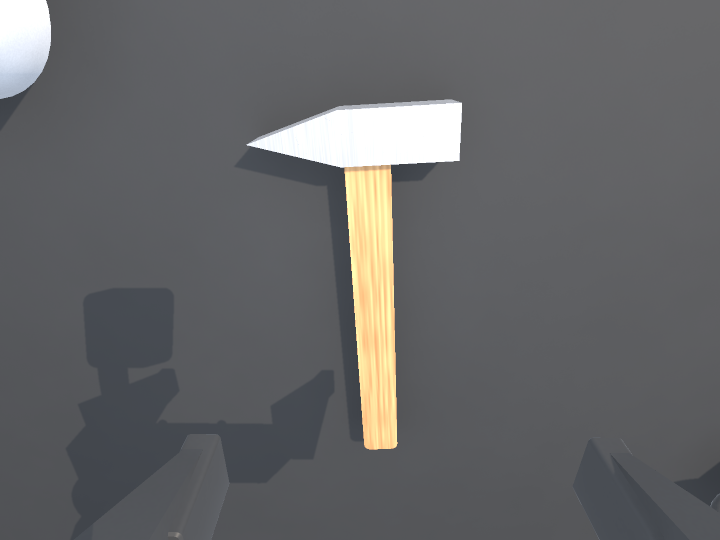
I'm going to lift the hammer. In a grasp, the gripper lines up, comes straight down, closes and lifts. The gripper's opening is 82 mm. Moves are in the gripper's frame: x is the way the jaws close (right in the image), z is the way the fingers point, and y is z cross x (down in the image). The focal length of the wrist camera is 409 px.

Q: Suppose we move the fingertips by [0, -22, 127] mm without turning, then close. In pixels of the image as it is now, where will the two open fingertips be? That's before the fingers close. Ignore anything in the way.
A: [297, 207] and [465, 208]

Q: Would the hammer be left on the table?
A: No.

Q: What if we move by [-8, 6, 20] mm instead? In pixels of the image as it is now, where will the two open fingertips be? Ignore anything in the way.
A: [221, 415] and [512, 418]

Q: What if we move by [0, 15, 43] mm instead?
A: [269, 382] and [508, 384]

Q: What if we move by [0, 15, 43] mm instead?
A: [269, 382] and [508, 384]

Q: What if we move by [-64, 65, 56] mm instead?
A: [134, 451] and [327, 453]

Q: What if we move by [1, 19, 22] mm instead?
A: [260, 442] and [533, 445]

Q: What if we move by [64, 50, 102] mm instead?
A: [425, 358] and [586, 359]
